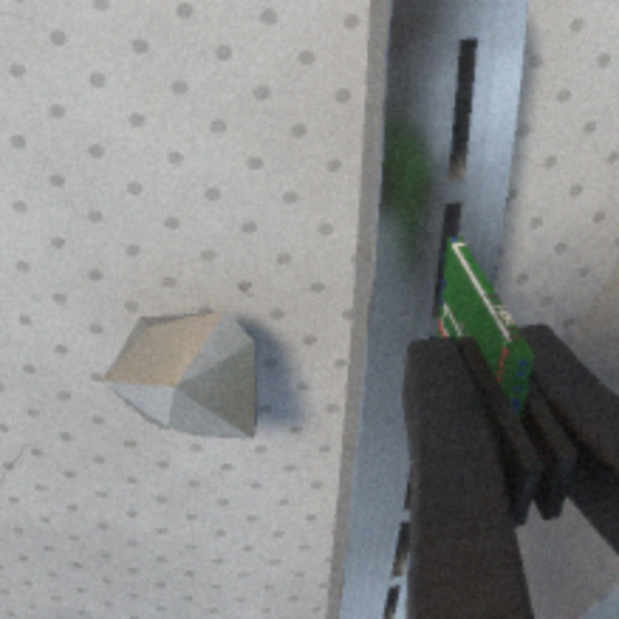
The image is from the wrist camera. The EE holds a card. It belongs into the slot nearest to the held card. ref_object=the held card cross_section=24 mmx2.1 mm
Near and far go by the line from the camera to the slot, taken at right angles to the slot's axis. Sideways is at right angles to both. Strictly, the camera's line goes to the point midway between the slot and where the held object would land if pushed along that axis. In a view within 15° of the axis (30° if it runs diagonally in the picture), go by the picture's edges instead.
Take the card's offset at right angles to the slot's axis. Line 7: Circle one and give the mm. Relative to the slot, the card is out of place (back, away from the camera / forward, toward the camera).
Forward, toward the camera, 1.1 mm
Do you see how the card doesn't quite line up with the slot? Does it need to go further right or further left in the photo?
It needs to go further right.
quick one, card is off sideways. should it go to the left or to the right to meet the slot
to the right
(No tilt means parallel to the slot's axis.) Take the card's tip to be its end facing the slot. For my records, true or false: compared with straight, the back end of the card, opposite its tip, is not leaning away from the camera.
True
